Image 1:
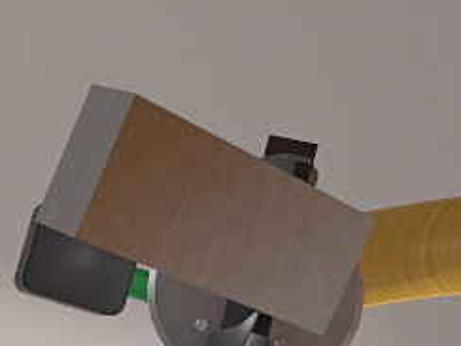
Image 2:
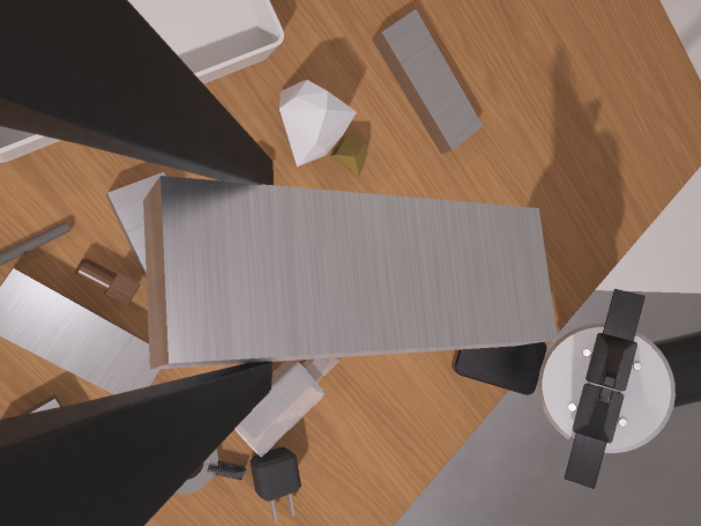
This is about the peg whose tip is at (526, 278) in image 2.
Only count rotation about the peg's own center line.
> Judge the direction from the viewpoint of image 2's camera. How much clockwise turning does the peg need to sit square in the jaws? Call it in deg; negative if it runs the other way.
11
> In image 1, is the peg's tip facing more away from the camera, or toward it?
Toward
